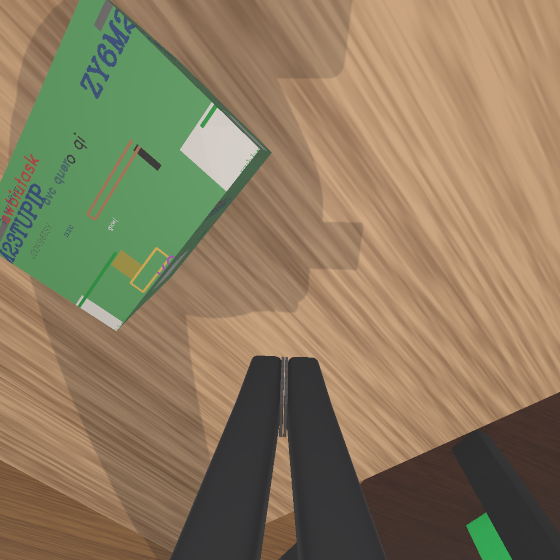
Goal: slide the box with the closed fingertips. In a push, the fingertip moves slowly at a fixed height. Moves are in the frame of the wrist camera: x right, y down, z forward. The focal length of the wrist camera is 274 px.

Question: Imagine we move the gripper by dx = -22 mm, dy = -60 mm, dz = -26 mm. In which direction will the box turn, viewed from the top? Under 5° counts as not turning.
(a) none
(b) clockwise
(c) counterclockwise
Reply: c

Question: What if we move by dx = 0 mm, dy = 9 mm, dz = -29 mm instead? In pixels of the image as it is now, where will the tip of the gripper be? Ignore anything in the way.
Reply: (286, 464)

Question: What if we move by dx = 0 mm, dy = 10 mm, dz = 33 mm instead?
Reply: (283, 370)
